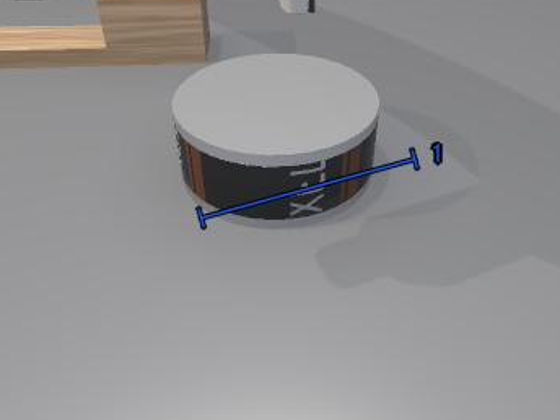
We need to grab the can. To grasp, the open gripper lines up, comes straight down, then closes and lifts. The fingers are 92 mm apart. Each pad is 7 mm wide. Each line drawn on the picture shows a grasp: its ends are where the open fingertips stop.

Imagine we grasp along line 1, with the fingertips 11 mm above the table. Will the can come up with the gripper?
No.
